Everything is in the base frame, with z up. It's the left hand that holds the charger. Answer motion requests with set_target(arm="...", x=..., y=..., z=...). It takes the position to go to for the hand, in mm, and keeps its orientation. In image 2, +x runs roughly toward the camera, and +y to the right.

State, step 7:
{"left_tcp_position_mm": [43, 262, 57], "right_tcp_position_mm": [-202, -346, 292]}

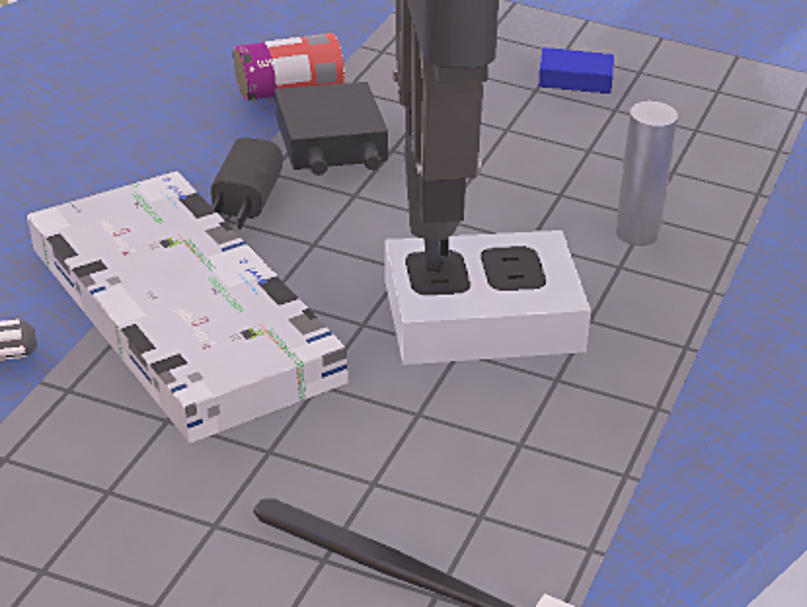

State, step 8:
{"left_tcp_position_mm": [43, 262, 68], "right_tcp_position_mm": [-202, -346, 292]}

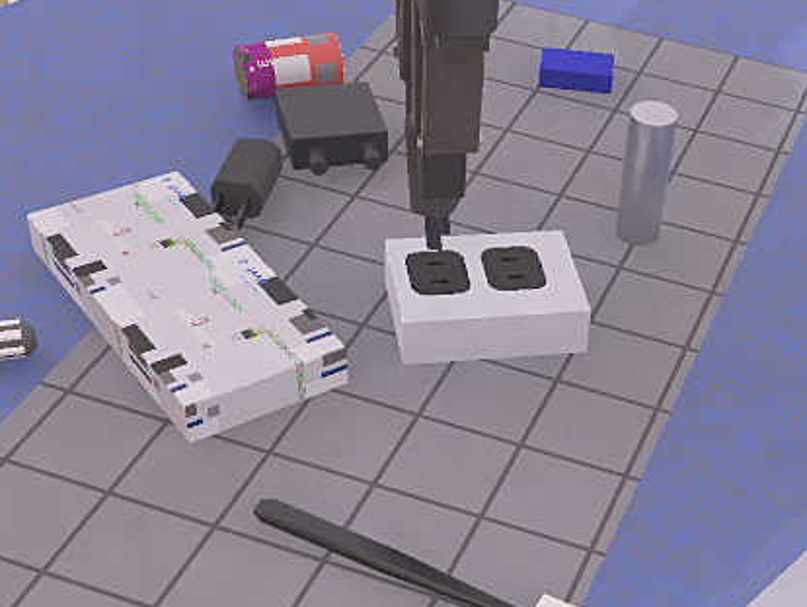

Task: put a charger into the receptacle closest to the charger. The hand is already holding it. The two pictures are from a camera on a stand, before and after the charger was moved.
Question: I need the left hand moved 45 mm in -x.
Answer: set_target(arm="left", x=-2, y=262, z=68)

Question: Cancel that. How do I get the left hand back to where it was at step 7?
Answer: set_target(arm="left", x=43, y=262, z=57)
